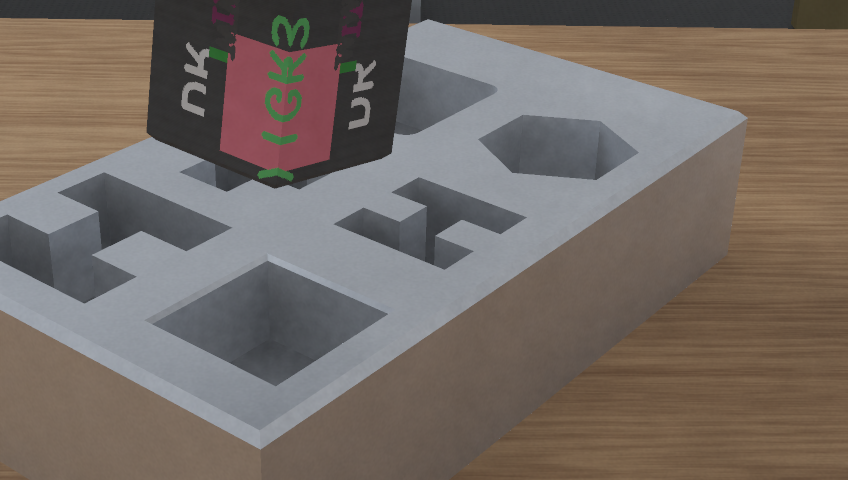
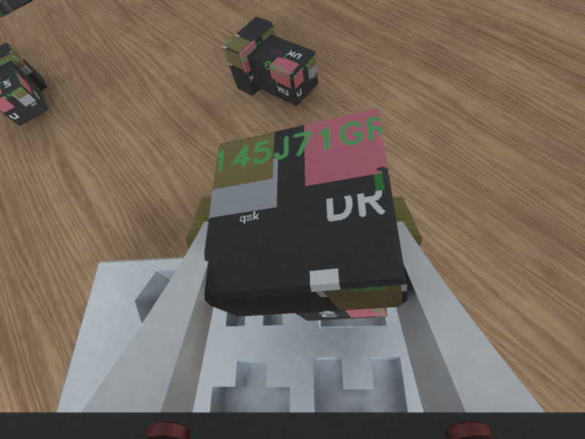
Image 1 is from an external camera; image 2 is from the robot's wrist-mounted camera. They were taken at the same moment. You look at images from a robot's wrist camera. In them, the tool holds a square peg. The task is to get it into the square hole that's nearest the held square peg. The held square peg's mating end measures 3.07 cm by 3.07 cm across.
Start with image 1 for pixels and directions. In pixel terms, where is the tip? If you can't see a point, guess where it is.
[270, 149]
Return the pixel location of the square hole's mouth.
[271, 314]
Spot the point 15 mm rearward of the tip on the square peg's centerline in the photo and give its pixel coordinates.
[278, 67]
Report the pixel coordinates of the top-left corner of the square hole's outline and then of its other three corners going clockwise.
[151, 319], [267, 256], [388, 309], [275, 382]
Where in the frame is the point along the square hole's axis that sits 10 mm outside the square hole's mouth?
[269, 268]
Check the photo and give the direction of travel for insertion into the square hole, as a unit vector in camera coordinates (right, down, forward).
[-0.03, 0.87, 0.48]
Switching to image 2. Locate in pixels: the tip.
[343, 280]
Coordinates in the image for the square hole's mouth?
[350, 293]
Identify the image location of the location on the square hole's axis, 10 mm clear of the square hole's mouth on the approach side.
[351, 288]
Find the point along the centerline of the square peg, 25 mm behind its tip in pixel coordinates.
[331, 260]
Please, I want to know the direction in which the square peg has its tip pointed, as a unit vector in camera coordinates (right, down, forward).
[0.31, 0.43, 0.85]
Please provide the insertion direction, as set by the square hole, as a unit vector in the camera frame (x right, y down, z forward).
[0.15, 0.44, 0.88]
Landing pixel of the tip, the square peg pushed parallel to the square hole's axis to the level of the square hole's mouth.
[344, 298]
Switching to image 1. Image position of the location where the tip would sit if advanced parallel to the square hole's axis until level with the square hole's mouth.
[274, 303]
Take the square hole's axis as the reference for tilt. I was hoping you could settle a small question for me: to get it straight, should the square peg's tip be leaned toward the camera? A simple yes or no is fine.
No
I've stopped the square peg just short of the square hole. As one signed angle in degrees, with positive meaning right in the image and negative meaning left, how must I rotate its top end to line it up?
-7°
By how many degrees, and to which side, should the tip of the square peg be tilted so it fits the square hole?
7° to the right
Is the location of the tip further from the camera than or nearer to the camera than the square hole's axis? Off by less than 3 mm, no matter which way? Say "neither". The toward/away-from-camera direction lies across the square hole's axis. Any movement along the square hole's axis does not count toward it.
Further
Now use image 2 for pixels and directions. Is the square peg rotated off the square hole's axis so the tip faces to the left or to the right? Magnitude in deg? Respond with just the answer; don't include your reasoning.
10° right
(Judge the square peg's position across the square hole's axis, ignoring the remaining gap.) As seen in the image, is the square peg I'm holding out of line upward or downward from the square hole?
downward
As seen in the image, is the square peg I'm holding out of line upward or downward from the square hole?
downward
